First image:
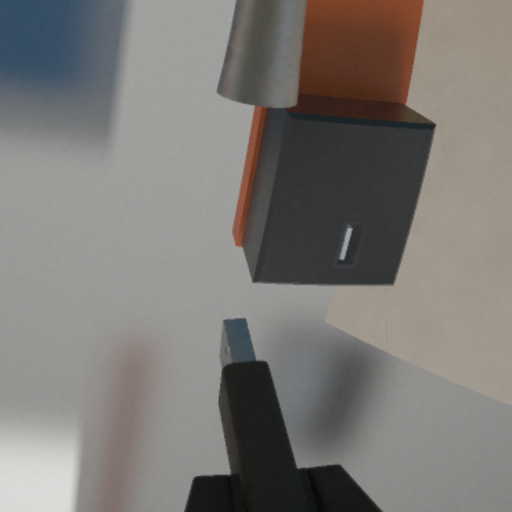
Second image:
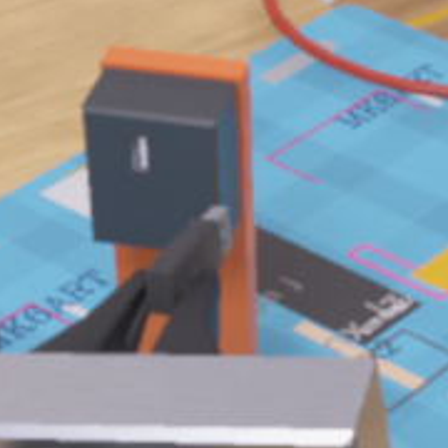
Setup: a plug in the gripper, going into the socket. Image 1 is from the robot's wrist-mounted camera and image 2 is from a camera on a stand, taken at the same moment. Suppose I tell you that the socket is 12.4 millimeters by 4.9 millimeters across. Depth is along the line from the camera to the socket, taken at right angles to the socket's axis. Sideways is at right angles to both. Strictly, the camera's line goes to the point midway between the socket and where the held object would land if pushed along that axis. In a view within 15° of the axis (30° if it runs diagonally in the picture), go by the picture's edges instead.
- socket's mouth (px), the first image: x=349, y=245
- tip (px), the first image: x=232, y=337
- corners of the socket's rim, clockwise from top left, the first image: x=346, y=224, x=363, y=225, x=352, y=265, x=336, y=264
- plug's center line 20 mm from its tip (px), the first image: x=249, y=416
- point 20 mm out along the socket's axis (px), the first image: x=374, y=282
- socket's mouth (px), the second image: x=139, y=154
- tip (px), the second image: x=222, y=226
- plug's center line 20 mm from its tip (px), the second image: x=198, y=252
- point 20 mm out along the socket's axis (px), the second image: x=120, y=189
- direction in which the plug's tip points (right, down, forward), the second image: [0.26, -0.45, 0.86]
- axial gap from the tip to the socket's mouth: 0.038 m
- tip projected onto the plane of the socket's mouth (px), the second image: x=255, y=157
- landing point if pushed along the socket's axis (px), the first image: x=215, y=250
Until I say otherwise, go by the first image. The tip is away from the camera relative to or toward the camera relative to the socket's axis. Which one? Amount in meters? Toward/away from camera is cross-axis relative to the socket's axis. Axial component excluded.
0.015 m toward
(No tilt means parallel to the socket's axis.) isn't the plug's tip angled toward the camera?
yes
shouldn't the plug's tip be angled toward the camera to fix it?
no
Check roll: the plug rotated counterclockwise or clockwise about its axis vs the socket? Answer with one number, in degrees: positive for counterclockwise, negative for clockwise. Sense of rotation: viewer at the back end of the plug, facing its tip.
8
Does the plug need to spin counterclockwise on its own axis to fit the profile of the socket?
no
